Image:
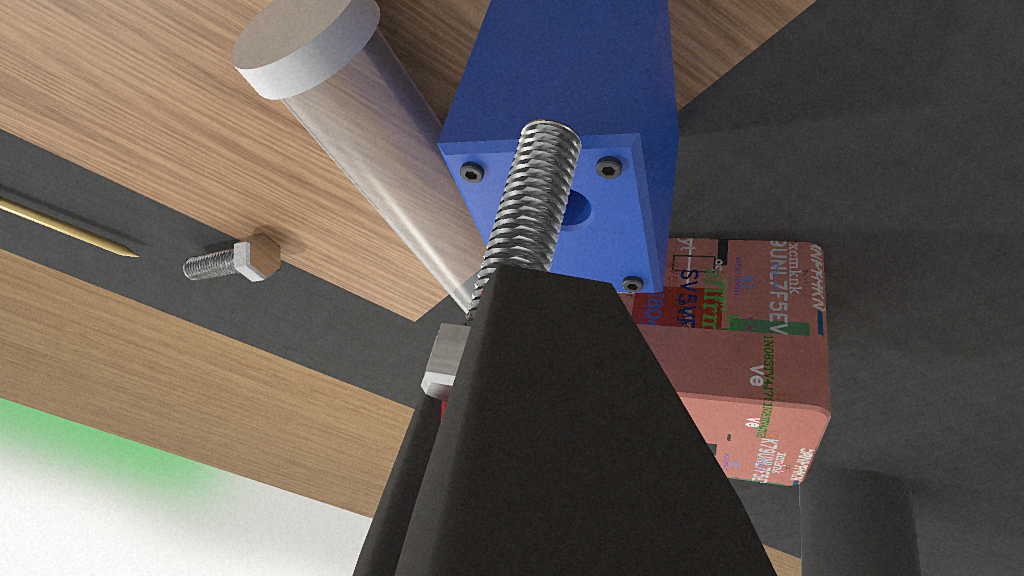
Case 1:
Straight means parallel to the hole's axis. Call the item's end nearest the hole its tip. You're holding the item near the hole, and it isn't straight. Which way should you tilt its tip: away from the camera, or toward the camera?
away
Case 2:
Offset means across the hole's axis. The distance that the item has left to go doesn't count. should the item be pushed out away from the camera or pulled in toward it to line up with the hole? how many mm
pushed out away from the camera, 21.3 mm
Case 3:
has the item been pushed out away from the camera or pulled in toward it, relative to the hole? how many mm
pulled in toward the camera, 21.3 mm
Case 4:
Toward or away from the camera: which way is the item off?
Toward the camera
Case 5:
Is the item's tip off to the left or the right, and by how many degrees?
The right, 2°
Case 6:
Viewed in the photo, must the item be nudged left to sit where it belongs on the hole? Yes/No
No
